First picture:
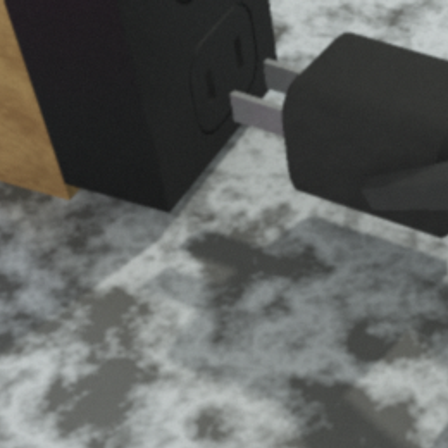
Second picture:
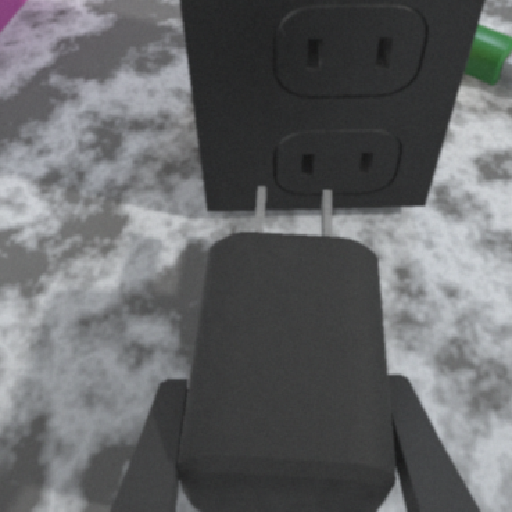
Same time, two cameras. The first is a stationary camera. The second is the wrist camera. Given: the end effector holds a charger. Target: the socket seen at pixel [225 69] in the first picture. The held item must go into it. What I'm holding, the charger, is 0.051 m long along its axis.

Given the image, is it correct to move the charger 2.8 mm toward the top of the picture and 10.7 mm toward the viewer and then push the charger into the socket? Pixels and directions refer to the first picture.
Not yet. That move goes the wrong way. Tilt the charger's tail end 3° toward the top of the picture and 3° away from the viewer, pivoting on its tip. Shift the charger 2.8 mm toward the top of the picture and 10.7 mm away from the viewer. Then slide it straight in.
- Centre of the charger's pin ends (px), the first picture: (249, 89)
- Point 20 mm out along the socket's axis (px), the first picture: (308, 89)
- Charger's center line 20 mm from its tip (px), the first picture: (334, 115)
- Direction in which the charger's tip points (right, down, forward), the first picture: [-0.90, -0.34, 0.26]
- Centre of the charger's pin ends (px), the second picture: (293, 196)
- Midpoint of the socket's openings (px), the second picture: (336, 164)
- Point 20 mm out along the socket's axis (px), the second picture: (347, 244)
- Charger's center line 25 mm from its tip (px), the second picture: (289, 318)
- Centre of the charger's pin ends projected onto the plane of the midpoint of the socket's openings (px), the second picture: (291, 151)
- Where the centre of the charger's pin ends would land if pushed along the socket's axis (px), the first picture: (198, 76)
